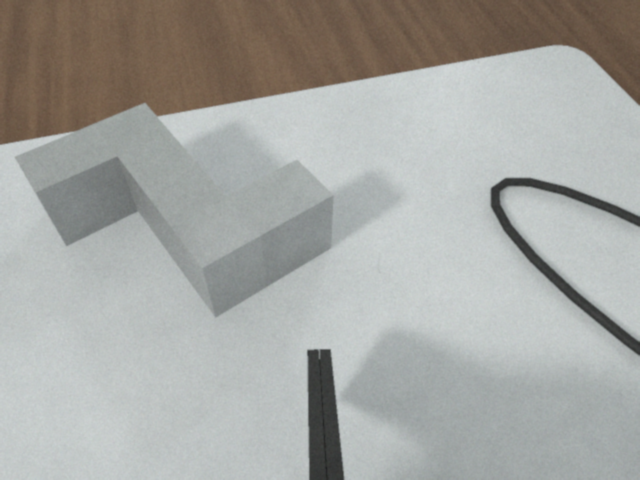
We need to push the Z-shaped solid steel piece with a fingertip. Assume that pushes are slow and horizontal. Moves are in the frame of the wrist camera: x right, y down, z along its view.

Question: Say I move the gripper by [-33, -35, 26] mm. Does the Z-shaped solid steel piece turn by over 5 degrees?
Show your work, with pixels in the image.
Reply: The push goes from [319, 379] to [215, 248].
In the image, it goes mostly up.
The center of mass is at [178, 204].
The push's line passes through the center of mass.
Pushing up, through the center of mass, slides it with almost no turn.
Answer: No

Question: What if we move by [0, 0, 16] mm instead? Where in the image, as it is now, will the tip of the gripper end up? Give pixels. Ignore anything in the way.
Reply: [319, 366]

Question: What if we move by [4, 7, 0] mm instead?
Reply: [334, 406]

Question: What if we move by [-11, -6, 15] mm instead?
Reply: [282, 345]

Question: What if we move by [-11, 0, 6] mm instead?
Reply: [279, 374]
